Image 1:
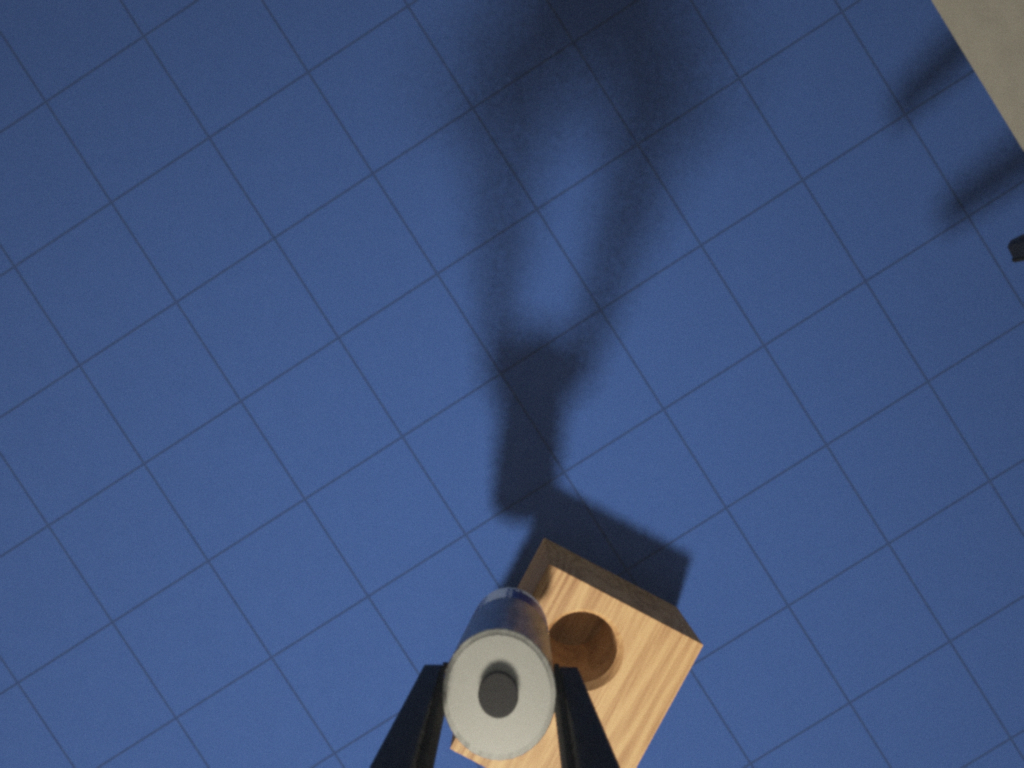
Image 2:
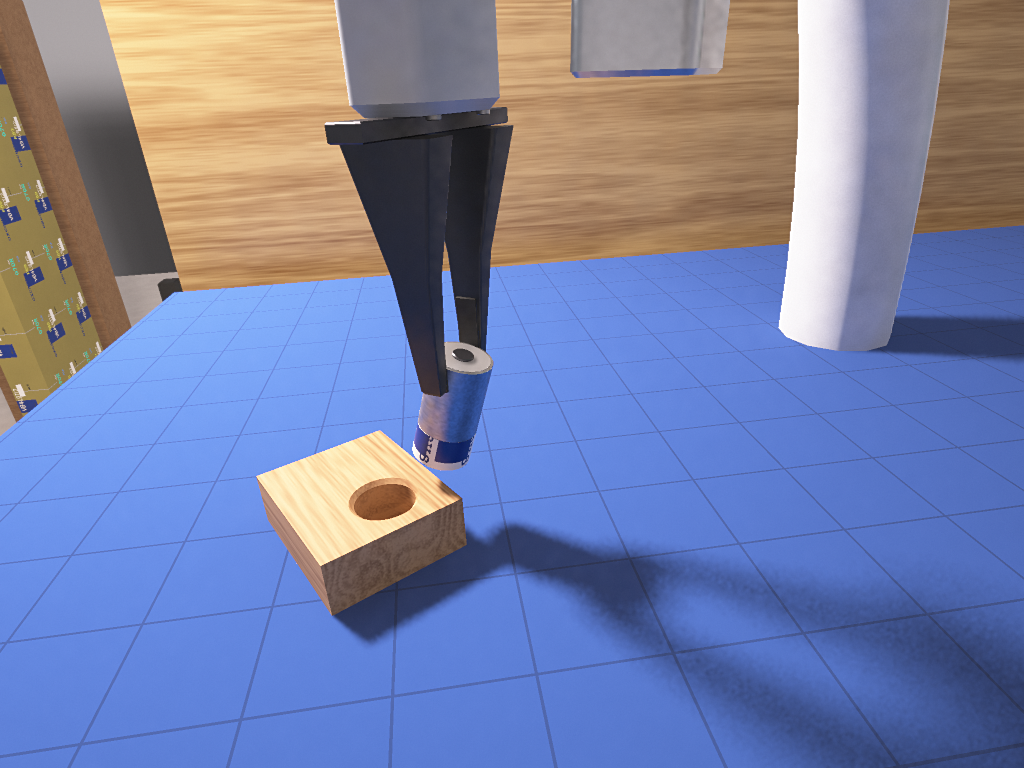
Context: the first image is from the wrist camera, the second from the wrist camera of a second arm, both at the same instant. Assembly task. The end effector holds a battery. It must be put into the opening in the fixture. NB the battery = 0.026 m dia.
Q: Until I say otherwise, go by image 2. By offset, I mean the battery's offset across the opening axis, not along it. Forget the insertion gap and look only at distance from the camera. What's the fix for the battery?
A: Move it toward the camera.

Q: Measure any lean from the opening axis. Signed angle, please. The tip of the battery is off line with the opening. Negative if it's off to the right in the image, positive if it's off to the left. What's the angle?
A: 14°

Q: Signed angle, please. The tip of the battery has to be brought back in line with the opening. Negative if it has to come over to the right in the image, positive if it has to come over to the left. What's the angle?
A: -14°

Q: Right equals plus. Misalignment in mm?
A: 27.0 mm

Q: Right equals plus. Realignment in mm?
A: -27.0 mm

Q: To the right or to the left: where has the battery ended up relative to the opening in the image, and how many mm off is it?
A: To the right, 27.0 mm

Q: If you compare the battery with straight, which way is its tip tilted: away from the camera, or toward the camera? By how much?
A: Away from the camera, 8 degrees

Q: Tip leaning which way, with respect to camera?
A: Away from the camera.
